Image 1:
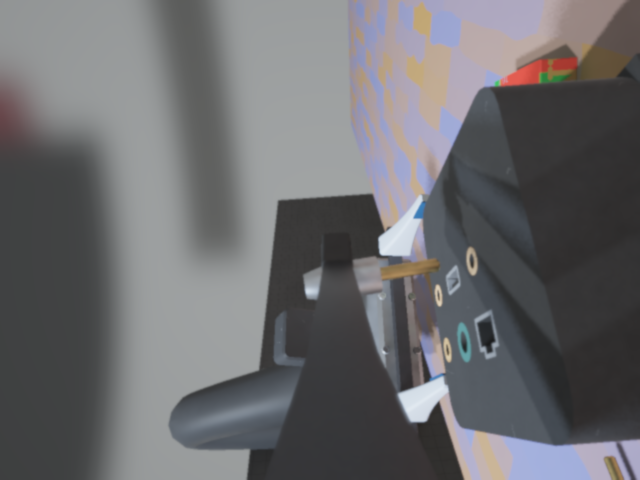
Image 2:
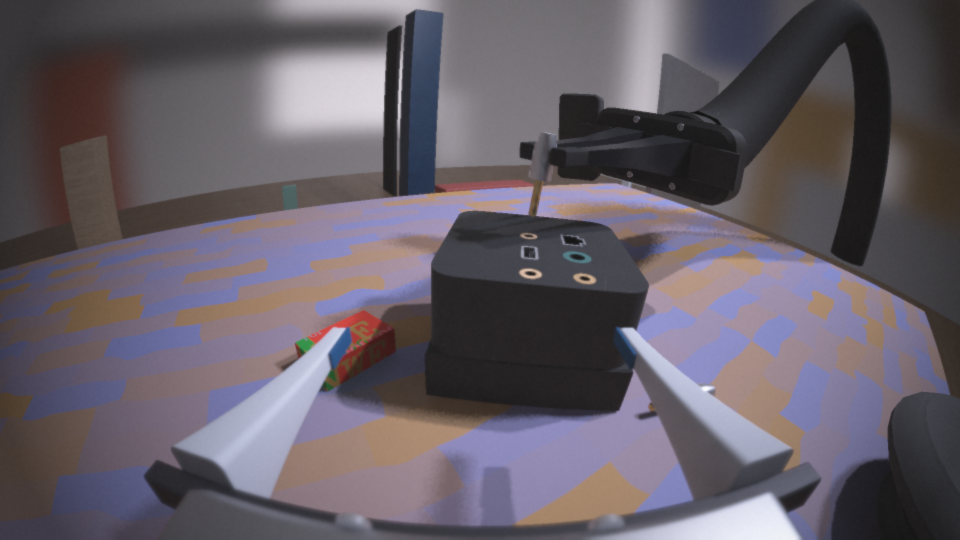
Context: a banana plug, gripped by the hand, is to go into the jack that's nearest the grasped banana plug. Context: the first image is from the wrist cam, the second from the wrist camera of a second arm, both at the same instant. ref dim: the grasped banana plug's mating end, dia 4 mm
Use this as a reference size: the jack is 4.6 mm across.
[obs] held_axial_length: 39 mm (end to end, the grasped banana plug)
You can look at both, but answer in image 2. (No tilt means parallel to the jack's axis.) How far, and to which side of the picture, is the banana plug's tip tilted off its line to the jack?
5.4° to the left

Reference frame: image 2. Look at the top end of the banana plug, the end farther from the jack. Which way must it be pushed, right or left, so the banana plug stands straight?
Left
